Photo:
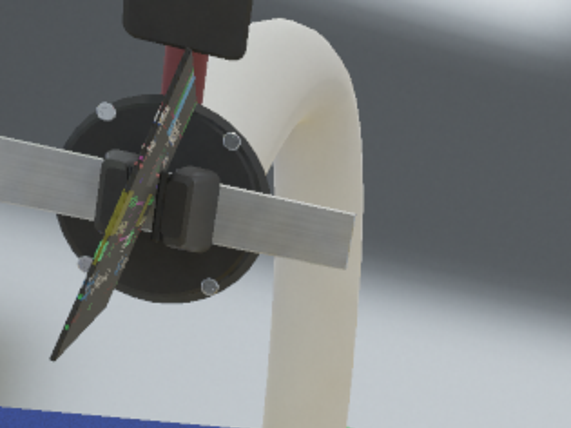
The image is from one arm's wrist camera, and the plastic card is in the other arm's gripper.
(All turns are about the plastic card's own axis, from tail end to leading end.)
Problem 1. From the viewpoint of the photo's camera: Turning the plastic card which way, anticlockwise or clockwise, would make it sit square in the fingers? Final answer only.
Anticlockwise
